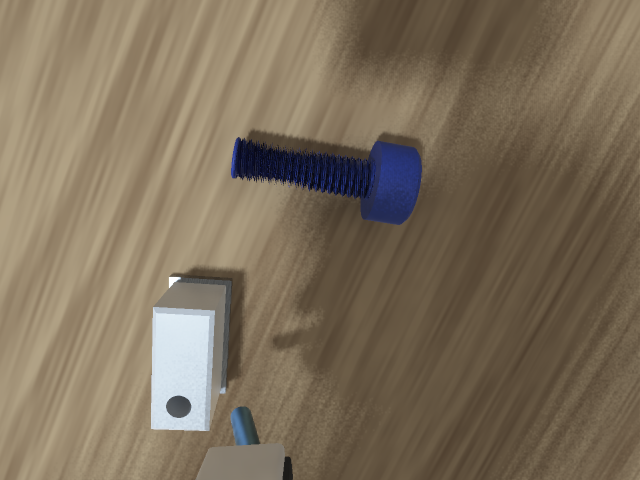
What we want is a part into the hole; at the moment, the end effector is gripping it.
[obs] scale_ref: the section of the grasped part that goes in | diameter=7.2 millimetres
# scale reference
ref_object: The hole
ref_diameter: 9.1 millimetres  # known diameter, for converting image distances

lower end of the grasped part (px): (241, 416)
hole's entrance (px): (178, 406)
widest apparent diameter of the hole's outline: 25 px
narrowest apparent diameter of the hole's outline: 22 px
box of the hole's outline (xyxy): [166, 395, 191, 417]
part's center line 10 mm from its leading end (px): (245, 433)
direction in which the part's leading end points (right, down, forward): [-0.31, -0.17, 0.94]
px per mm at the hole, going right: 2.8
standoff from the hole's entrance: 11 mm
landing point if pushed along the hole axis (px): (244, 398)
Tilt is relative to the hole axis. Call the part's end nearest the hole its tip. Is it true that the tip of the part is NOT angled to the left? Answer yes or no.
no
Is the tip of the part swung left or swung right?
It's swung left.
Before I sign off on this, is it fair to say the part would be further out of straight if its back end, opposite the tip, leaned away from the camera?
No
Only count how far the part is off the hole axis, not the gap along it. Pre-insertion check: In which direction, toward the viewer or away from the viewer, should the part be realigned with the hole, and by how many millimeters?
Away from the viewer, 9 mm
